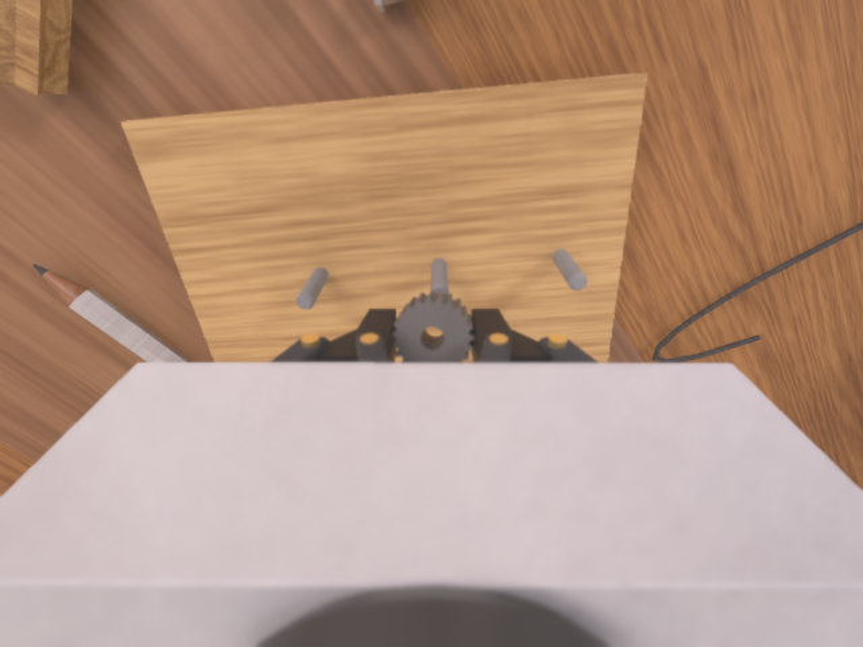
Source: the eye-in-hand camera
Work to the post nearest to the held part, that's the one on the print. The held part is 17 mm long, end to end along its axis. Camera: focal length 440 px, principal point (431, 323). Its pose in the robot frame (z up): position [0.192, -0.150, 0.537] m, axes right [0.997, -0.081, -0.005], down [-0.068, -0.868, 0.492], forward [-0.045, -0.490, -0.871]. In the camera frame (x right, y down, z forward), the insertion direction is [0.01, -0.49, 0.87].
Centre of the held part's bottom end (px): (435, 326)
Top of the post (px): (439, 293)
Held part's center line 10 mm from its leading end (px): (433, 333)
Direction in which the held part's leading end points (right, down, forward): [0.06, -0.21, 0.98]
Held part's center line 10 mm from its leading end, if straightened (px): (435, 342)
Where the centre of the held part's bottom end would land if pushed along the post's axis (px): (435, 316)

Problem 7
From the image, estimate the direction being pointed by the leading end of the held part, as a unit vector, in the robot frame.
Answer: [0.03, -0.30, -0.95]

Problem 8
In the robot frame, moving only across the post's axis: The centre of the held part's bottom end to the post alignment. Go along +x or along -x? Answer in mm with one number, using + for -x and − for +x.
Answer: -2

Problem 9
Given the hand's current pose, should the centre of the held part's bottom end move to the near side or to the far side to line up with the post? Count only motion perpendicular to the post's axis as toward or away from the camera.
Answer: Near side

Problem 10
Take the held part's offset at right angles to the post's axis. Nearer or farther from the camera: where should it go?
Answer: nearer

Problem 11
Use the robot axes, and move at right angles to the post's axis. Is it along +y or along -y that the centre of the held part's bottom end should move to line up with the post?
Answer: +y

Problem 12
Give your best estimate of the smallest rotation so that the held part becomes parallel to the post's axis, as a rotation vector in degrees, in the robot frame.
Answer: [18, 2, 0]

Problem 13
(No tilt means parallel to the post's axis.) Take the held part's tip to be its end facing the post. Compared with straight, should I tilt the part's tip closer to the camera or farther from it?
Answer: Closer to the camera.
